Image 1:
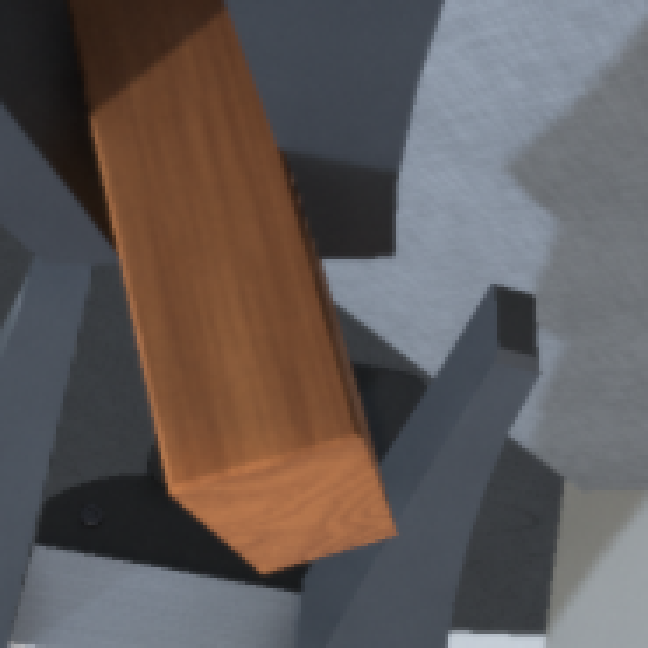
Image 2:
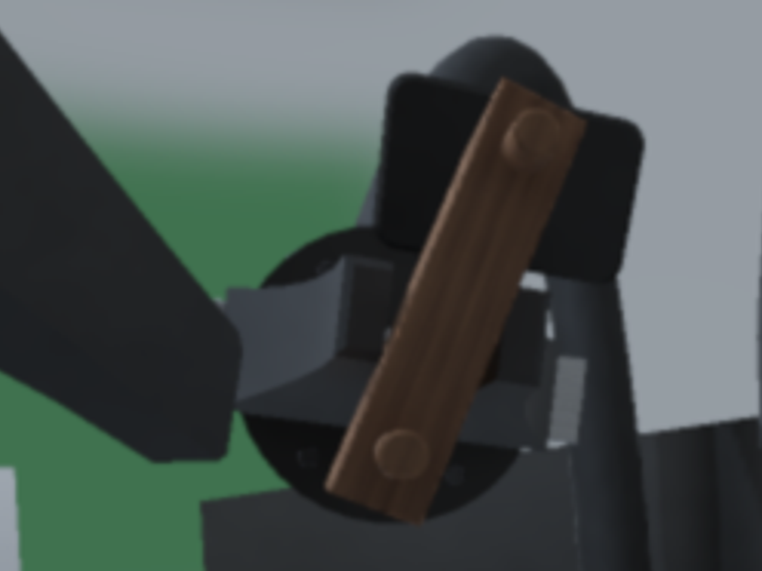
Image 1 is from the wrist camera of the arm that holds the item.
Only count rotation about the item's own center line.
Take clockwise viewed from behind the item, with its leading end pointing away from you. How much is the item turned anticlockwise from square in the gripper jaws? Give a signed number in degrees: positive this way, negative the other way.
16
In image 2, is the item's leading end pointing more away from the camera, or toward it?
toward
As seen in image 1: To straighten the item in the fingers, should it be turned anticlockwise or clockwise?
clockwise
